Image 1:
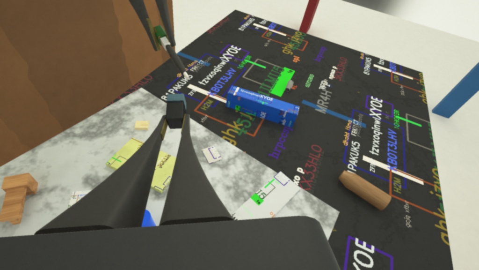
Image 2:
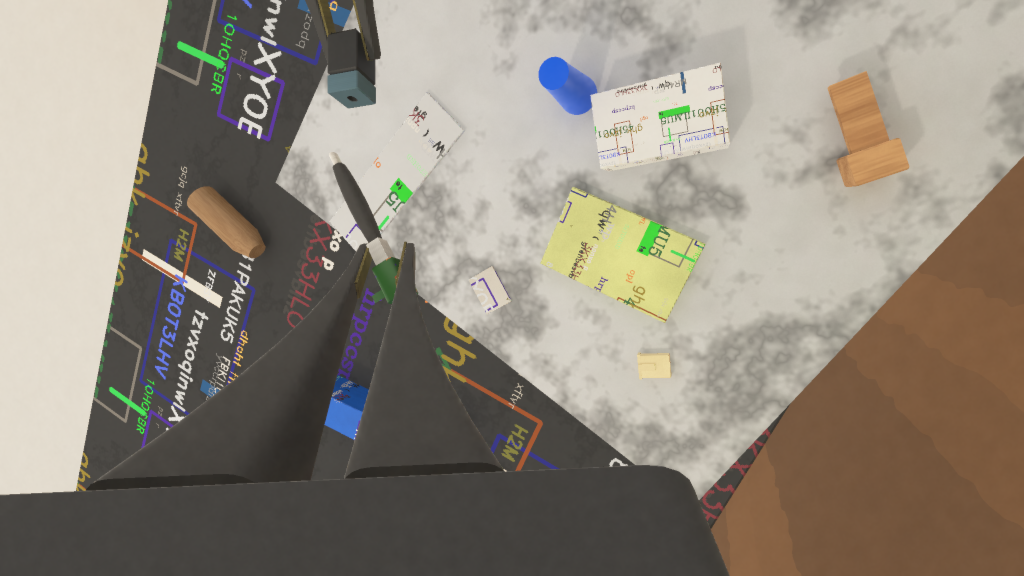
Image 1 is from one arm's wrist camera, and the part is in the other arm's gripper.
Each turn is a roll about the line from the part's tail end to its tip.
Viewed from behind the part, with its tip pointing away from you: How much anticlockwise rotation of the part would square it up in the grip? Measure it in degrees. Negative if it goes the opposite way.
-21
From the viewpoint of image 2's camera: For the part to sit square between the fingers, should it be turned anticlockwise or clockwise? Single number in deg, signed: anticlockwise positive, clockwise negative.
-21
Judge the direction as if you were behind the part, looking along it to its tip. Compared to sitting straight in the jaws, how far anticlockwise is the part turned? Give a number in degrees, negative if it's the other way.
+21
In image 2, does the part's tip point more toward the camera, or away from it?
away
